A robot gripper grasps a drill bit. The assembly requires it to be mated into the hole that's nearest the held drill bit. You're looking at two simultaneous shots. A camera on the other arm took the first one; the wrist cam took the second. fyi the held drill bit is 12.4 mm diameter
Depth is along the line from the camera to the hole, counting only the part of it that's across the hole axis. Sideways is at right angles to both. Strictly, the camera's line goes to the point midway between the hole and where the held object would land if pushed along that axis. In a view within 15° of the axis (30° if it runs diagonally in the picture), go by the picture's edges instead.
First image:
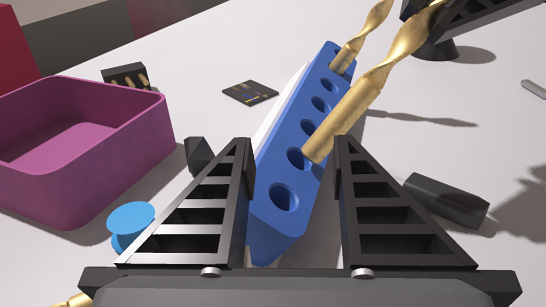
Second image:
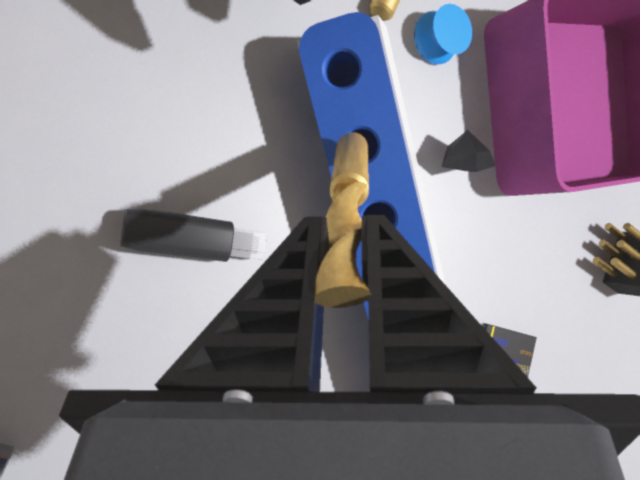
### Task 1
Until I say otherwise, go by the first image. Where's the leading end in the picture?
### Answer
[309, 157]
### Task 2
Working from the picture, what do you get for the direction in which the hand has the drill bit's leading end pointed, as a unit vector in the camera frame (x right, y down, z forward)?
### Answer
[-0.58, 0.73, 0.36]
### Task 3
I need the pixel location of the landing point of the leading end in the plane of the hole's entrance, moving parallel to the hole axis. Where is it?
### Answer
[304, 162]
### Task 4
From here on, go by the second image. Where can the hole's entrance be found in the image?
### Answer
[360, 145]
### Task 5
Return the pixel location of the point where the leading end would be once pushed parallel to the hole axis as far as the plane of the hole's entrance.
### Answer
[352, 146]
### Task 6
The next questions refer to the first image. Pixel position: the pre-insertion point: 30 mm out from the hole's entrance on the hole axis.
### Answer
[332, 119]
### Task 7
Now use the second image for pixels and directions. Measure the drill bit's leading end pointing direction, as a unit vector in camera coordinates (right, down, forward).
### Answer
[0.07, -0.47, 0.88]
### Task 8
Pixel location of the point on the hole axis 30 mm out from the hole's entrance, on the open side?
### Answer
[358, 145]
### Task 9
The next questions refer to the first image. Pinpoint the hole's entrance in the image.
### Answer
[299, 158]
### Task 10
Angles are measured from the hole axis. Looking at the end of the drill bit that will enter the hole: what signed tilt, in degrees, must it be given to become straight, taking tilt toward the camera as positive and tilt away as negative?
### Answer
-17°
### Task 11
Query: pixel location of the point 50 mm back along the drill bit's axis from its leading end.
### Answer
[374, 79]
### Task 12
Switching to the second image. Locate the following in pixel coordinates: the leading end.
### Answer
[352, 146]
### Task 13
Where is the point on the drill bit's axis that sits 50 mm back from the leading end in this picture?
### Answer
[349, 194]
